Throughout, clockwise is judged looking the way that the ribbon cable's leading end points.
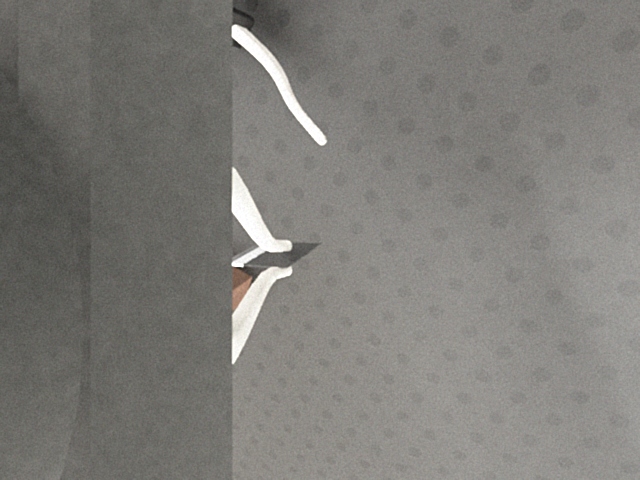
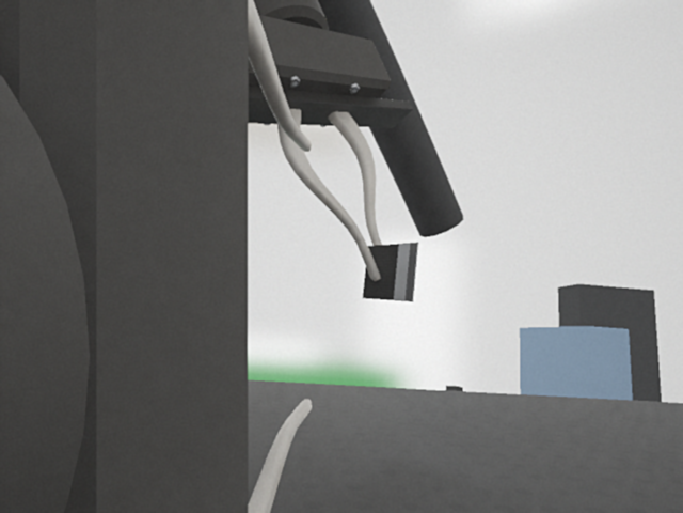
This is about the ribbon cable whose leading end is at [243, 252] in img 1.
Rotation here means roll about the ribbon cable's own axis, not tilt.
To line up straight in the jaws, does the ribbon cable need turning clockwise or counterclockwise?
Clockwise
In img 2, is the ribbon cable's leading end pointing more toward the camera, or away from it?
Toward
